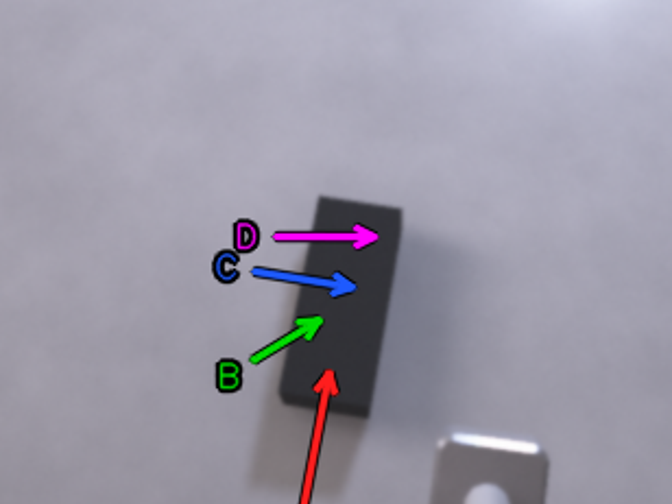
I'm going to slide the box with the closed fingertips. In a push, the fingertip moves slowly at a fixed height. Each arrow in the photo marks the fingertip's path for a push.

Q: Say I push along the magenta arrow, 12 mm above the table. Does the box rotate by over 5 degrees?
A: Yes.
